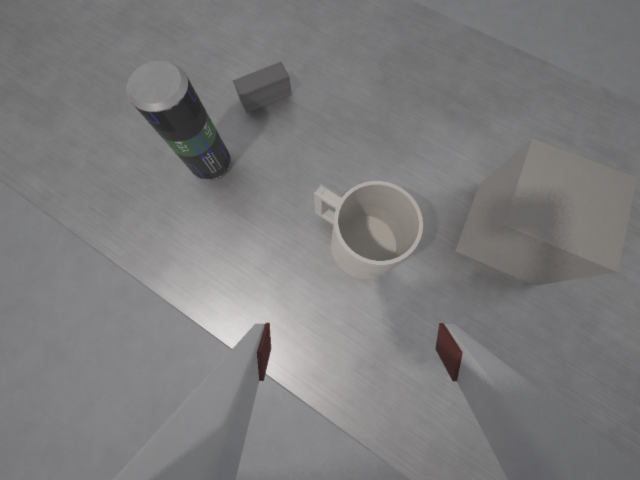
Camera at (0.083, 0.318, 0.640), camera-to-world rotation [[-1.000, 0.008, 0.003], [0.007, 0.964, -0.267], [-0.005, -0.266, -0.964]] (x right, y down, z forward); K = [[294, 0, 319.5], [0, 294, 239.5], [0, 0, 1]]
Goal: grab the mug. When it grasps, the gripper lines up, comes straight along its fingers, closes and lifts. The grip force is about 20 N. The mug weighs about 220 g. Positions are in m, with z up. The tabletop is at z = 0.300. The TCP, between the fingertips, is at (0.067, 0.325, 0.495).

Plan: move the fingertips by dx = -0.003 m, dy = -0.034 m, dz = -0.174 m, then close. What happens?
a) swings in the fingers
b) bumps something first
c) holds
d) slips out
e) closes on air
e
